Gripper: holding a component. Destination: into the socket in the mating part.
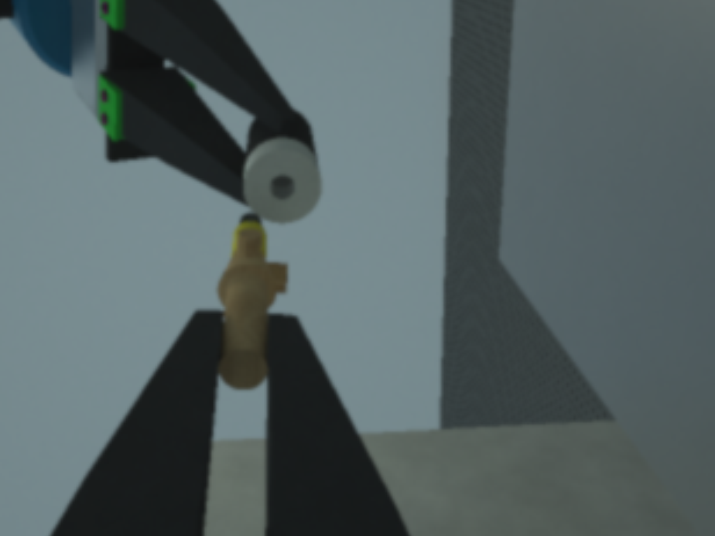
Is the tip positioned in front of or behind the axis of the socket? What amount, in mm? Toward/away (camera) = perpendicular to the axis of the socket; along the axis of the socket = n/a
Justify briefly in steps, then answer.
Tip at (250, 222), socket at (282, 187)
Gap along the axis ≈ 0.4 mm
Pushed straight in, it lands at (250, 222)
Its miss has a component of 34.7 px away from the viewer
Scale that way ≈ 4.14 px/mm
Offset = 34.7 / 4.14 = 8.4 mm
So: Behind, 8.4 mm
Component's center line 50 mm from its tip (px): (244, 337)
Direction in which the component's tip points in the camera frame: [0.06, -0.41, 0.91]
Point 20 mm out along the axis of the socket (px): (284, 222)
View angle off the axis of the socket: 20°
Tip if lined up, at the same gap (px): (282, 187)
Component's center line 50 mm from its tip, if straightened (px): (244, 337)
